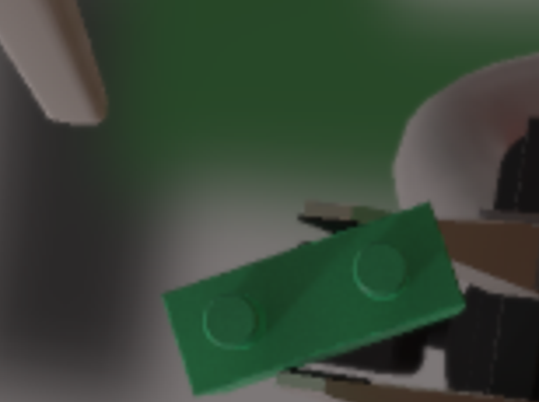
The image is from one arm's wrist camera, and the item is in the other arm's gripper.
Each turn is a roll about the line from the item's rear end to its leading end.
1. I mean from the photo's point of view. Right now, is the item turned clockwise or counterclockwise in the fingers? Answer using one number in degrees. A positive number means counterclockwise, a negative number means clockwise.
27.6
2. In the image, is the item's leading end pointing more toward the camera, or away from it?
Toward
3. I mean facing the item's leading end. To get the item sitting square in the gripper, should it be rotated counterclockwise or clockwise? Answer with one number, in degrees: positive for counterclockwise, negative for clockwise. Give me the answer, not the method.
-27.6
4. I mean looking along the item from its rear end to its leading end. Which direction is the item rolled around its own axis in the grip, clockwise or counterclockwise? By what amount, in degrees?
Clockwise, 27.6°
